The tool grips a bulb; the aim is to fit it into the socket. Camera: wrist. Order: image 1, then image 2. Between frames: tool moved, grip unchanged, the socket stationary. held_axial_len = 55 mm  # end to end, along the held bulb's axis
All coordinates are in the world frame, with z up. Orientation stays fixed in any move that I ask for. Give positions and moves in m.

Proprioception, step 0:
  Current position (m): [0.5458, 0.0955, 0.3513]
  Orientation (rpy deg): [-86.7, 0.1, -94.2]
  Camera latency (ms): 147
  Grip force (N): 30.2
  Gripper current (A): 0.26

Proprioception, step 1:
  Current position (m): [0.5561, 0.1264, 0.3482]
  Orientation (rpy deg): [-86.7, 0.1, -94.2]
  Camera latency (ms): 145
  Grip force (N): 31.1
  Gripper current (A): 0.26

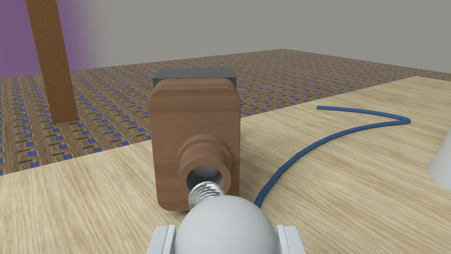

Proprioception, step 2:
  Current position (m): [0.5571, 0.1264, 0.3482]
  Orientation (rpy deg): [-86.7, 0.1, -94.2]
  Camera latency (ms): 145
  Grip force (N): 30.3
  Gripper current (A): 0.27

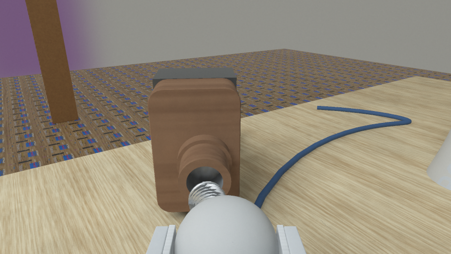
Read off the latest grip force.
30.3 N

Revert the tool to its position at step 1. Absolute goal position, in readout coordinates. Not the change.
[0.5561, 0.1264, 0.3482]
